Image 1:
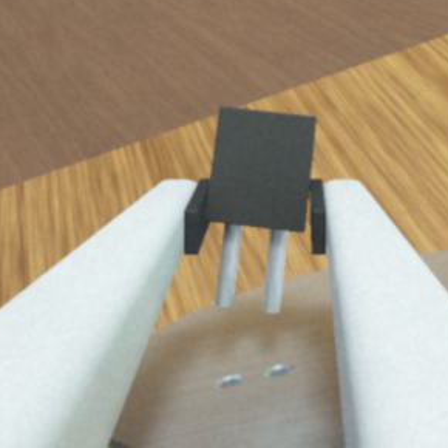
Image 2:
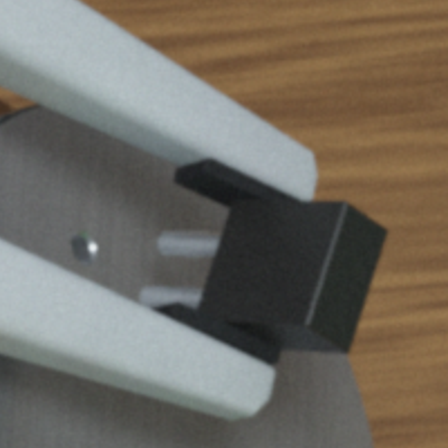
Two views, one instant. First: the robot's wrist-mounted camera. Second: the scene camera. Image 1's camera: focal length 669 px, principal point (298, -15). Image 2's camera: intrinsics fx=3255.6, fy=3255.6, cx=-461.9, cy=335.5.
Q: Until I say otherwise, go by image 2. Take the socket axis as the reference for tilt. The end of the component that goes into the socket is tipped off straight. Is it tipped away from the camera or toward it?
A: away

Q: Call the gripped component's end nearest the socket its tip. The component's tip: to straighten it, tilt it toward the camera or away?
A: Toward, by 9.2°.

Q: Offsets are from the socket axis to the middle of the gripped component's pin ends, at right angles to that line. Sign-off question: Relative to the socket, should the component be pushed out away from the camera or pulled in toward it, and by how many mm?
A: In toward the camera, 3.8 mm

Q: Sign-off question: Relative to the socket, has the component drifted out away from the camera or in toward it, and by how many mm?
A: Out away from the camera, 3.8 mm

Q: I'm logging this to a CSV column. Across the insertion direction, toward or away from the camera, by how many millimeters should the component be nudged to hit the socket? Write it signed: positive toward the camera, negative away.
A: 3.8

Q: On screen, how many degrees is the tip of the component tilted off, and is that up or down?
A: 14.5°, up

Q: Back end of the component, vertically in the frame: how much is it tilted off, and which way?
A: 14.5°, down

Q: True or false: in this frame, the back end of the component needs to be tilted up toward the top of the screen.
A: True

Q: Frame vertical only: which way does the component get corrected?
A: Toward the top

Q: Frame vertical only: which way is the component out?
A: Toward the bottom

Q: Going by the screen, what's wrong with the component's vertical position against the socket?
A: It's low
